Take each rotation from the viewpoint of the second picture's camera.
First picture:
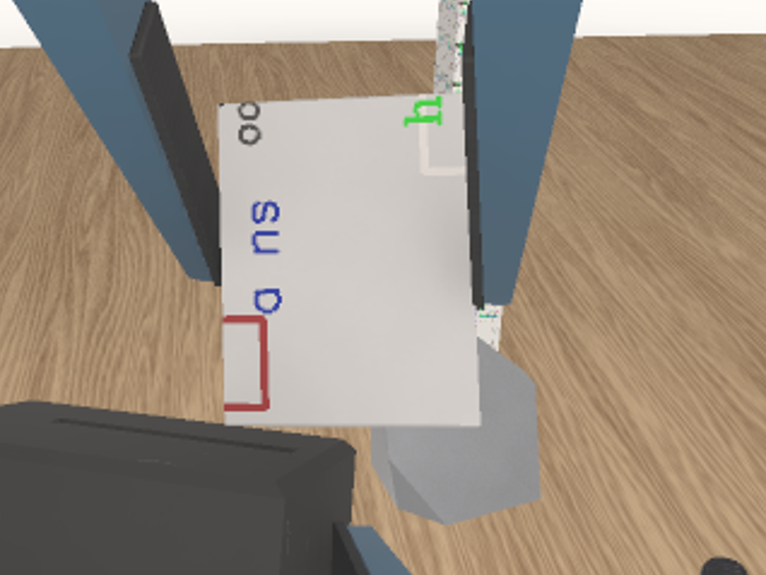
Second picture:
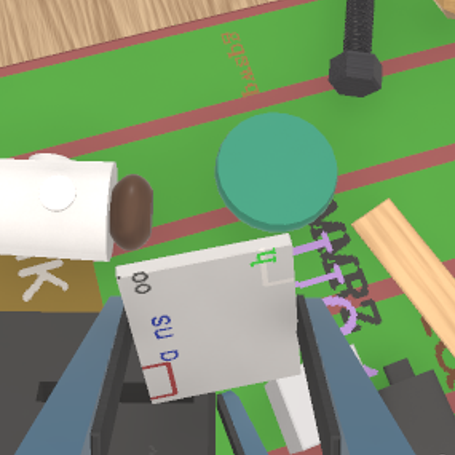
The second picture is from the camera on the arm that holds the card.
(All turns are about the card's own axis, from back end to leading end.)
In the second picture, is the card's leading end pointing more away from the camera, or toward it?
away
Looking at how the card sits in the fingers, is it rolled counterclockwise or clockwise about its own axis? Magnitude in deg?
counterclockwise, 9°
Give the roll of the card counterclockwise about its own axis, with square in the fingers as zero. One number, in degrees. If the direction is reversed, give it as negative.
9
